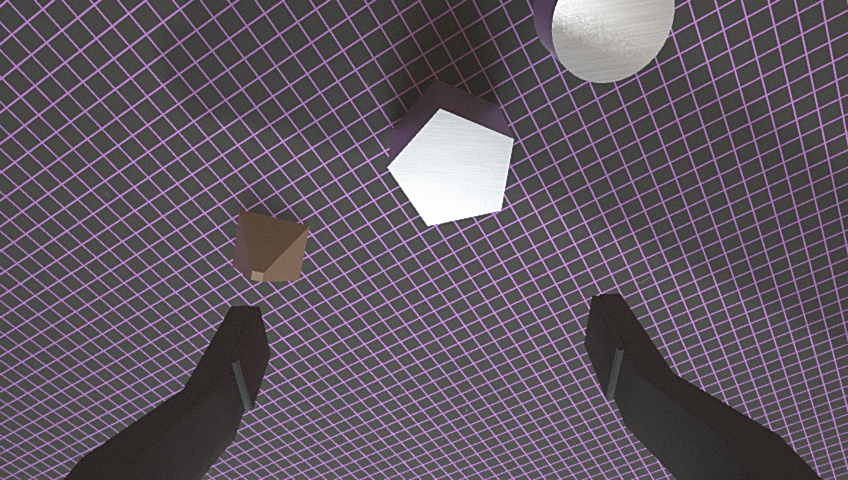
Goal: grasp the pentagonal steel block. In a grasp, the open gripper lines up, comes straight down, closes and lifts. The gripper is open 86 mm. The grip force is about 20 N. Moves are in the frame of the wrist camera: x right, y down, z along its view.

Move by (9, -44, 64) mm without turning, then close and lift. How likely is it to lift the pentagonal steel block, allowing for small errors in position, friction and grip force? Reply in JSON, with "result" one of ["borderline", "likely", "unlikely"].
{"result": "unlikely"}

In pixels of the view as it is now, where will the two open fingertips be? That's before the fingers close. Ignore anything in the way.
(338, 189) and (560, 182)

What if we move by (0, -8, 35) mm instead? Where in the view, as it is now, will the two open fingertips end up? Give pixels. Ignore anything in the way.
(297, 287) and (554, 279)

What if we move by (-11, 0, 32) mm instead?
(262, 313) and (525, 305)

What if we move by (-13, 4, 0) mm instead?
(216, 343) and (538, 332)

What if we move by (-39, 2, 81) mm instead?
(230, 302) and (435, 295)

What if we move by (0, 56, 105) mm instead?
(333, 411) and (517, 406)

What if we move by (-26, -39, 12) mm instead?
(189, 188) and (485, 178)

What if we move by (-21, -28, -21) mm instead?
(148, 221) and (524, 209)
